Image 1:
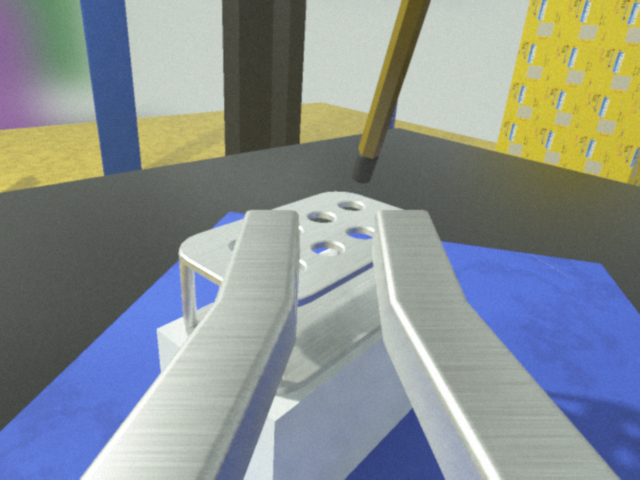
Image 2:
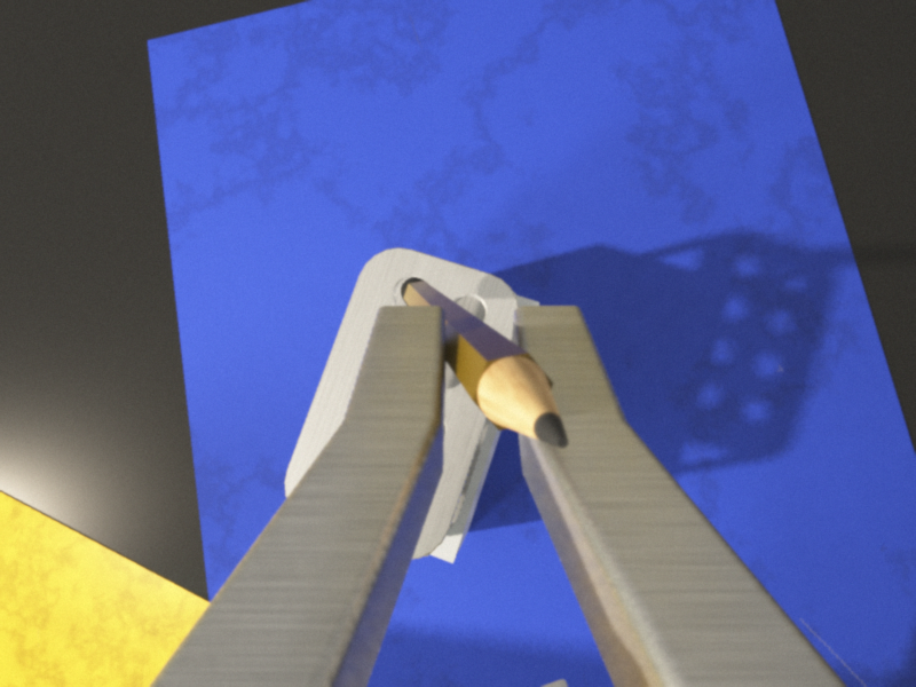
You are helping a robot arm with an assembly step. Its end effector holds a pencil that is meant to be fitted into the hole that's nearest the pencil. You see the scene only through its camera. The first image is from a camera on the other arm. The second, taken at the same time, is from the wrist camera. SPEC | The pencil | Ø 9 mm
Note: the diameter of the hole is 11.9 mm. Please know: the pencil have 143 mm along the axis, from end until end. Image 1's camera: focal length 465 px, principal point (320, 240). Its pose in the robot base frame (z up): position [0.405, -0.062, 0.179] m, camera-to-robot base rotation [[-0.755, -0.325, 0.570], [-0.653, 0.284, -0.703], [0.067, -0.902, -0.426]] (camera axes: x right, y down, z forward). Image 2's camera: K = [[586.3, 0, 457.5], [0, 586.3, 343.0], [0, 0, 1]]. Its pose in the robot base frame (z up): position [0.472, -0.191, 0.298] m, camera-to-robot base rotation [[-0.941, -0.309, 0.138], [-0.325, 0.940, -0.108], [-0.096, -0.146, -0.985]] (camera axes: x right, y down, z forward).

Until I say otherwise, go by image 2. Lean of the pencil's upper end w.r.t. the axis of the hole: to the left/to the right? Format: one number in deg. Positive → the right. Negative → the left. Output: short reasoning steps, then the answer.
Lower end at (414, 291)
50 mm back along its center line: (432, 309)
If it were straight, that would be at (378, 240)
The difference has a component of 51.7 px to the right
At about 4.22 px/mm, that's 51.7 / 4.22 = 12.3 mm
Its upper end leans asin(12.3 / 50) = 14° that way, so its lower end points to the left
Answer: 14
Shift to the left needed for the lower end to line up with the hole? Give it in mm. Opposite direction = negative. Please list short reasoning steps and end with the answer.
Lower end at (414, 291), hole at (410, 293)
Gap along the axis ≈ 14.3 mm
Pushed straight in, it lands at (421, 300)
Its miss has a component of 10.7 px to the right
Scale that way ≈ 2.89 px/mm
Offset = 10.7 / 2.89 = 3.7 mm
Answer: 3.7
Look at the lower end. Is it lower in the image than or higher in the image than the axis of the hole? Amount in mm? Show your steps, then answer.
Lower end at (414, 291), hole at (410, 293)
Gap along the axis ≈ 14.3 mm
Pushed straight in, it lands at (421, 300)
Its miss has a component of 7.3 px toward the bottom of the picture
Scale that way ≈ 2.86 px/mm
Offset = 7.3 / 2.86 = 2.6 mm
Answer: 2.6 mm lower
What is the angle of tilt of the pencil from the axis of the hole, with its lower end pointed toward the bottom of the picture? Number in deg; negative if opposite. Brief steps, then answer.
Lower end at (414, 291)
50 mm back along its center line: (432, 309)
If it were straight, that would be at (378, 240)
The difference has a component of 65.0 px toward the bottom of the picture
At about 4.15 px/mm, that's 65.0 / 4.15 = 15.7 mm
Its upper end leans asin(15.7 / 50) = 18° that way, so its lower end points toward the top of the picture
Answer: -18
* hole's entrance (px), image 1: (351, 205)
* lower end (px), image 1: (360, 178)
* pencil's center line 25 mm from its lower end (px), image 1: (375, 130)
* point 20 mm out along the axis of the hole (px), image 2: (399, 278)
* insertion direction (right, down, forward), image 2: [0.10, 0.15, 0.98]
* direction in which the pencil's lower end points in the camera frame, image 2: [-0.16, -0.17, 0.97]
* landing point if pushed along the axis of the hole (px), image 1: (357, 208)
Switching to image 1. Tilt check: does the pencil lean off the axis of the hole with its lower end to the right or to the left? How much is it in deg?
9 degrees left
